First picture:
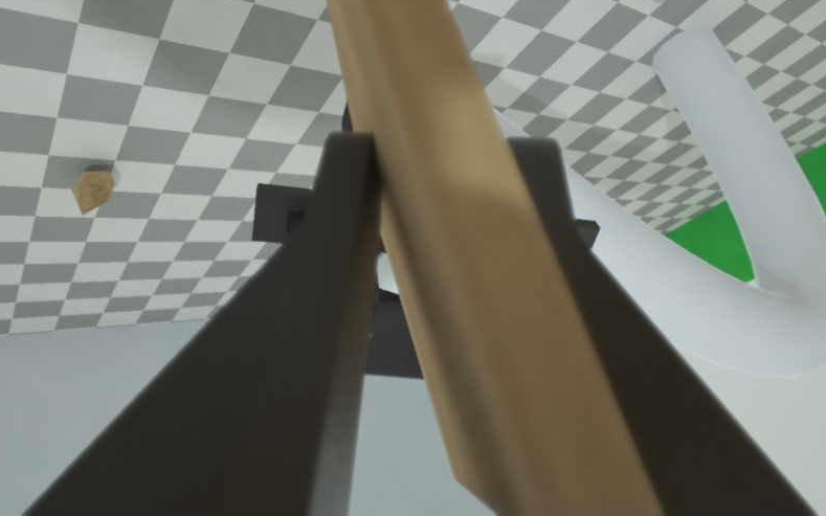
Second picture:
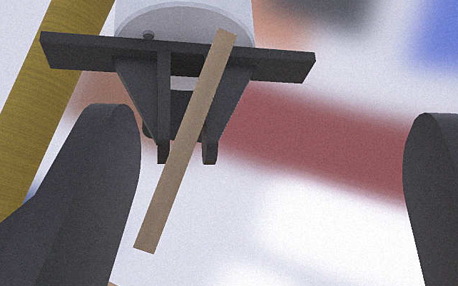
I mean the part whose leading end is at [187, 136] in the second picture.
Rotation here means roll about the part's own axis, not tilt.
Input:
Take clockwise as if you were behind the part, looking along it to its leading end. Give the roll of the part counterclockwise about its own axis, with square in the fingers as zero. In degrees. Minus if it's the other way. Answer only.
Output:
20
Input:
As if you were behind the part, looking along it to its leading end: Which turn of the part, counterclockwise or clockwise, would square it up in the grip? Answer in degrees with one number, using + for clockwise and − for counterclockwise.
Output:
20
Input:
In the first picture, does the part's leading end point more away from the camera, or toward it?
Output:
away
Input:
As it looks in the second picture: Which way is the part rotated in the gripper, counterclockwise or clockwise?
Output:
clockwise
